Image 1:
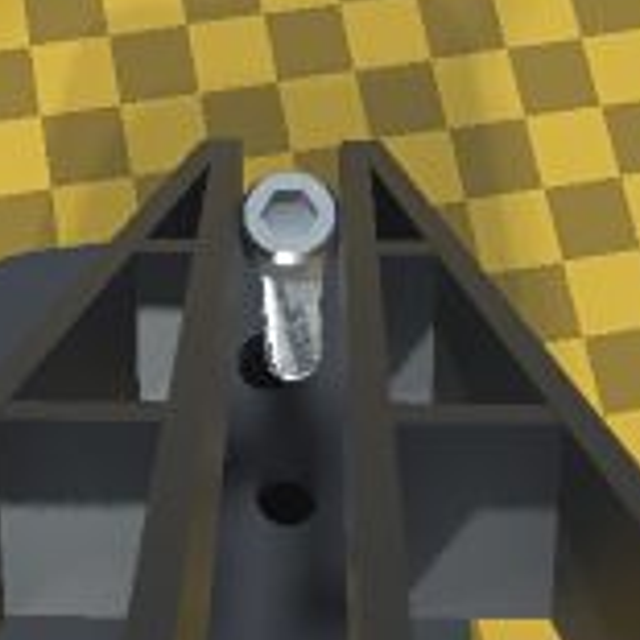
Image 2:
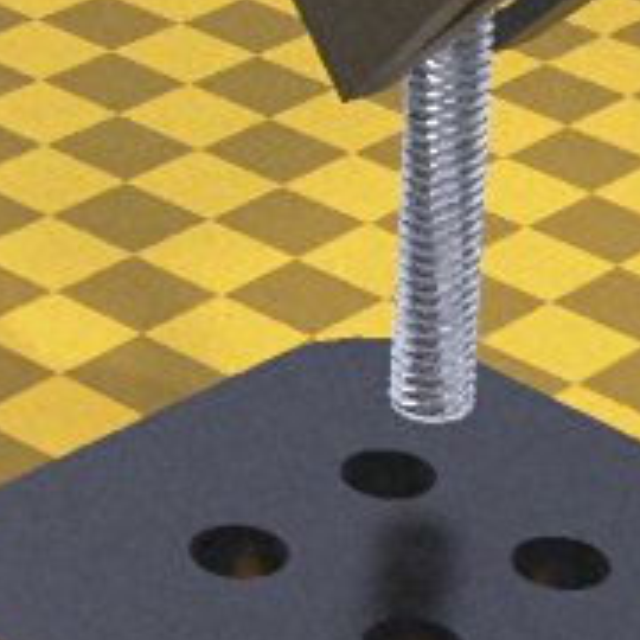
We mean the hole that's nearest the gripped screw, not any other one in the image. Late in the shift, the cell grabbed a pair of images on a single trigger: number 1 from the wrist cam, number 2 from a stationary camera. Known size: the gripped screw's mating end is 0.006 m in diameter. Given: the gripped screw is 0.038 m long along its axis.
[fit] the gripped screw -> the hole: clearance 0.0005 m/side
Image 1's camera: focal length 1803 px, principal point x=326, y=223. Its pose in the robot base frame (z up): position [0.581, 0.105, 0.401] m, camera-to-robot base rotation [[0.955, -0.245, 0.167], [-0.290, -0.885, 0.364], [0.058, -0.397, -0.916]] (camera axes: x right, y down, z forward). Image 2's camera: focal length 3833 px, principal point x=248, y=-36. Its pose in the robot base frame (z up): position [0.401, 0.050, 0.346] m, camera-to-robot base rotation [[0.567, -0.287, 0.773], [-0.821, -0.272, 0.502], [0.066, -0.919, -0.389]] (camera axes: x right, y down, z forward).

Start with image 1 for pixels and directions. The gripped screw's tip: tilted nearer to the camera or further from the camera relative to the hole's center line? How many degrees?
0°
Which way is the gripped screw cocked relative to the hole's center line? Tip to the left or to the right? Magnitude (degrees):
3° right
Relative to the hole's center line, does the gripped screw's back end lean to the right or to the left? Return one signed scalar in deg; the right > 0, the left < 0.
-3
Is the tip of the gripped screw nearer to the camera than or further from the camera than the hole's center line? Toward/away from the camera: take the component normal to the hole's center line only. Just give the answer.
Nearer
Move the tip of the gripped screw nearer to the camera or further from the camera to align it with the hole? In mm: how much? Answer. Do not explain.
0.7 mm further
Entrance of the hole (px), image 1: x=267, y=361
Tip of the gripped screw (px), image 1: x=292, y=354
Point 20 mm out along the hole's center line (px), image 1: x=273, y=297
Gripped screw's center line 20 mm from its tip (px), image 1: x=291, y=286
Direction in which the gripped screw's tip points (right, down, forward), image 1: [-0.01, 0.40, 0.91]
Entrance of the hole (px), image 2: x=388, y=474
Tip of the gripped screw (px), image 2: x=431, y=404
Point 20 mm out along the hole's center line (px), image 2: x=411, y=220
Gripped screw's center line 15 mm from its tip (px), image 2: x=440, y=215
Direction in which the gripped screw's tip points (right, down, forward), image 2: [-0.02, 0.91, 0.41]
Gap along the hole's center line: 5.3 mm
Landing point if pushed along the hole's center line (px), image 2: x=425, y=469
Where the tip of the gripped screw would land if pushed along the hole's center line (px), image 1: x=290, y=370
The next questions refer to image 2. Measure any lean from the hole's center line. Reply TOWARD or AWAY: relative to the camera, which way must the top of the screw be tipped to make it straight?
AWAY
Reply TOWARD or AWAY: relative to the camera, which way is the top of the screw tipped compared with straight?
TOWARD
